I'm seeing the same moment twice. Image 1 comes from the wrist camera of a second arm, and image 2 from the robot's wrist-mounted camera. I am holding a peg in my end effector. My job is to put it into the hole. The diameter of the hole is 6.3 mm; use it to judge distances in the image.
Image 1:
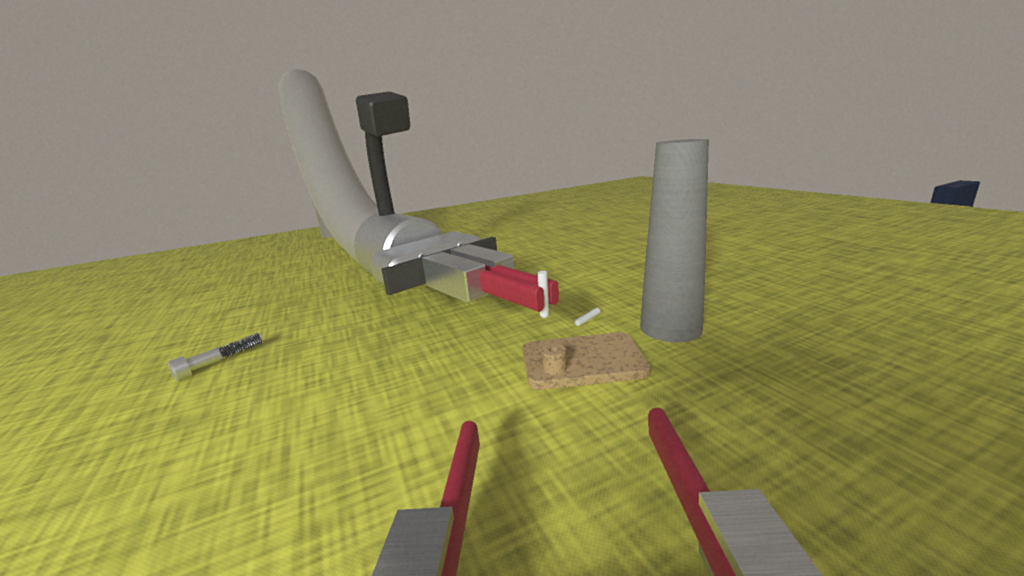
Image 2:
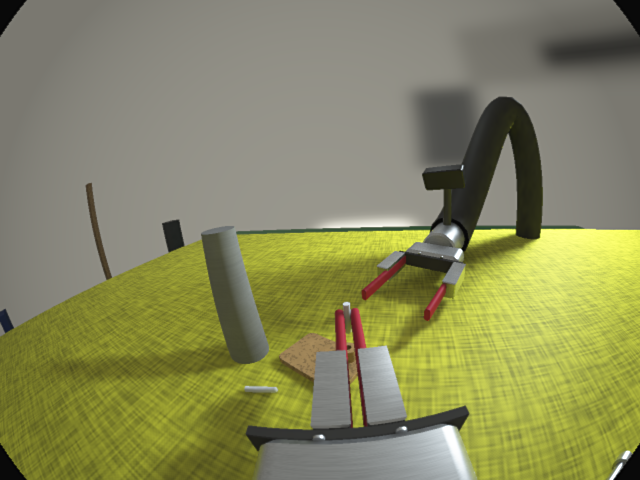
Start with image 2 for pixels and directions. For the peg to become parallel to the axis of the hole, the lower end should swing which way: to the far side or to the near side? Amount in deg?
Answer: 0°
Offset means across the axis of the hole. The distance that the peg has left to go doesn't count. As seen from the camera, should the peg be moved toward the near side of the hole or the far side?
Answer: far
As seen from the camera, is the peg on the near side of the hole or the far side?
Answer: near
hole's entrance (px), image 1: [553, 349]
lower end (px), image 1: [544, 317]
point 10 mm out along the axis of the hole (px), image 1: [552, 334]
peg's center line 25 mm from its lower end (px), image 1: [542, 277]
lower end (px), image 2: [348, 333]
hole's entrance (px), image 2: [347, 347]
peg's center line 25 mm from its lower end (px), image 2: [346, 307]
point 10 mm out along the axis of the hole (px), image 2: [347, 338]
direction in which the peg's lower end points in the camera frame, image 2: [0.11, 0.96, 0.25]
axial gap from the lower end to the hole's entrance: 20.2 mm
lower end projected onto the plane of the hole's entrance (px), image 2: [349, 351]
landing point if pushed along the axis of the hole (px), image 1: [546, 347]
